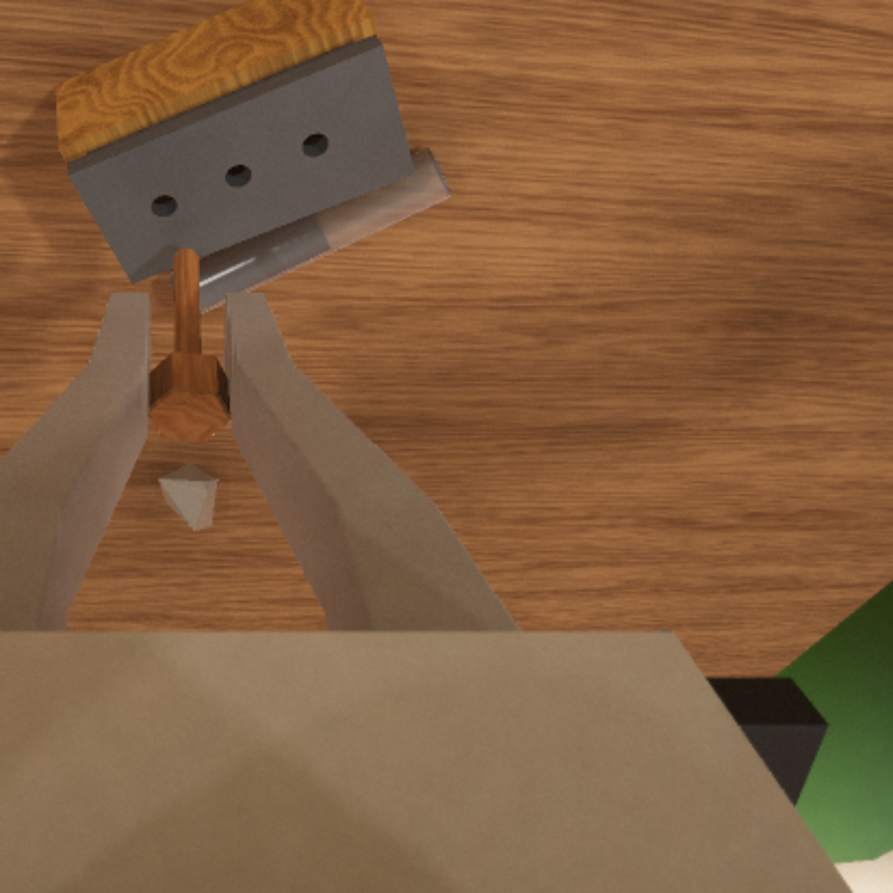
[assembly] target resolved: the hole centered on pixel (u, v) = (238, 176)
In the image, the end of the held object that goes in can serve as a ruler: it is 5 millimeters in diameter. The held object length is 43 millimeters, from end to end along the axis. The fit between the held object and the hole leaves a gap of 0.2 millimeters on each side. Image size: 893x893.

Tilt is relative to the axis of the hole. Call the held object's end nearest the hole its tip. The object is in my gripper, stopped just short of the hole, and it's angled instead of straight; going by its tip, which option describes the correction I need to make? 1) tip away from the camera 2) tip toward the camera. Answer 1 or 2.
2
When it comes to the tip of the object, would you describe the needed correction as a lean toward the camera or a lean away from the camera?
Toward
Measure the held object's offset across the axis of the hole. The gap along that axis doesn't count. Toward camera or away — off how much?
12.7 mm away from the camera.
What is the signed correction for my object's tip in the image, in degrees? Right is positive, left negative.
-7°
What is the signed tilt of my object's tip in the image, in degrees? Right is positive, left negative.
7°
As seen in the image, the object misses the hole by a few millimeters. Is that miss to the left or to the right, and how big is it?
To the left, 14.4 mm
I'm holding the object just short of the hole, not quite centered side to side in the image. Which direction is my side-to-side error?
Leftward.
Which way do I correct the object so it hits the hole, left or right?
right
